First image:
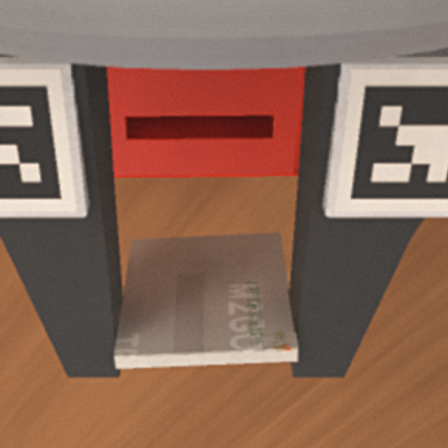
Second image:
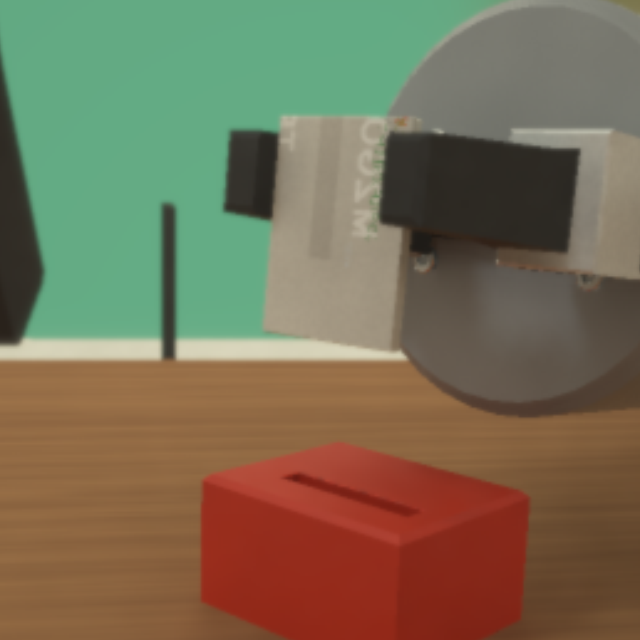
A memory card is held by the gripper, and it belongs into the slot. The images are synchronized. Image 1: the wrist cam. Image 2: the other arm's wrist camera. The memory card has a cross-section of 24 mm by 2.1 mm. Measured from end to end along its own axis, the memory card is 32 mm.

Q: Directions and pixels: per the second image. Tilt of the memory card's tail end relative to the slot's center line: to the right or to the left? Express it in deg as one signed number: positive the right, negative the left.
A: 3
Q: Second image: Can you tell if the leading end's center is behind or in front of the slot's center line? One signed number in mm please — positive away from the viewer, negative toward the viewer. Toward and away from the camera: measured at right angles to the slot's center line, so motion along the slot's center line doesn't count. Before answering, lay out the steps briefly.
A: The second image: leading end at x=328, y=341, slot at x=350, y=493
The first image: leading end at x=206, y=241, slot at x=200, y=127
Let g be the gap along the axis, d the offset away from the second image's camera, and s the offset to the right in the second image
s ≈ -4.1 mm
In the second image it looks 21.9 mm out along the axis: 0.95 g + 0.3 d = 21.9
In the first image it looks 17.2 mm out along the axis: 0.45 g - 0.68 d - 0.58 s = 17.2
Solving: g = 24.8 mm, d = -5.4 mm
So: -5.4
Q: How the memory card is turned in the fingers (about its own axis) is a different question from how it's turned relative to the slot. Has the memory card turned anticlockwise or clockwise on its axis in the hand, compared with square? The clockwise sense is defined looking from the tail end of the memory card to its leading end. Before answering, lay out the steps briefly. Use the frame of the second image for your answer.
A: Across its leading end, its midline runs from x=267, y=331 to x=394, y=352
Square in the fingers, that would run from x=269, y=331 to x=391, y=352
So it's rolled about 3° anticlockwise
So: Anticlockwise
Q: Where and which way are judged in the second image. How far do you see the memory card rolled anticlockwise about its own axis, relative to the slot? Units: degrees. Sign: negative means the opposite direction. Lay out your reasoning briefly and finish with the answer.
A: Across its leading end, its midline runs from x=267, y=331 to x=394, y=352
Matched to the slot, that would run from x=269, y=331 to x=391, y=352
So it's rolled about 3° anticlockwise
So: 3
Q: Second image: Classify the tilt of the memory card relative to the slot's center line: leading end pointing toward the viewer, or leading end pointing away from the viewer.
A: Toward
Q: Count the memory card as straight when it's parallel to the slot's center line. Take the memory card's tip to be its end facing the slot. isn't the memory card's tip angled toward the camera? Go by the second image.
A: yes
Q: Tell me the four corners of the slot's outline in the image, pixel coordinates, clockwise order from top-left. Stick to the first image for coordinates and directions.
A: x=125, y=117, x=274, y=115, x=272, y=138, x=127, y=139
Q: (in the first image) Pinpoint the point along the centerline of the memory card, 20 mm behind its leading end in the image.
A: x=206, y=309
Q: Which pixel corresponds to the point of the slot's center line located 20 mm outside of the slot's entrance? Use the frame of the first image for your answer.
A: x=202, y=188
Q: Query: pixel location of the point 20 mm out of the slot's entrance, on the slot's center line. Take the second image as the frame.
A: x=355, y=366
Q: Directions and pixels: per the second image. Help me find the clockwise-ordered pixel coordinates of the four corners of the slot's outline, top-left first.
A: x=280, y=477, x=299, y=472, x=425, y=510, x=407, y=516
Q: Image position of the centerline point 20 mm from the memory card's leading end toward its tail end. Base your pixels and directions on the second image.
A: x=341, y=202
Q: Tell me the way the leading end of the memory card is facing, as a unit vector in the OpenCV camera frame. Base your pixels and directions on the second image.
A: [-0.10, 0.99, 0.13]
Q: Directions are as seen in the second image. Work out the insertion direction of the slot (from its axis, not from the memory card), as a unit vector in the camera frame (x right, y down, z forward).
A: [-0.04, 0.97, 0.23]
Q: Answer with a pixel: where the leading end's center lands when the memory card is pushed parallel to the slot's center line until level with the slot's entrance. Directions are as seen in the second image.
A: x=322, y=503
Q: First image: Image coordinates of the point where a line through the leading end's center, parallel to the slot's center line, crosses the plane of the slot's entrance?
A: x=203, y=163
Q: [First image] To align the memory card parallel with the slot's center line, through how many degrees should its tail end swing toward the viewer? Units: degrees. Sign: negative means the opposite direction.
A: -6
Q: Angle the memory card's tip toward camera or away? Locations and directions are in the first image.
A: toward
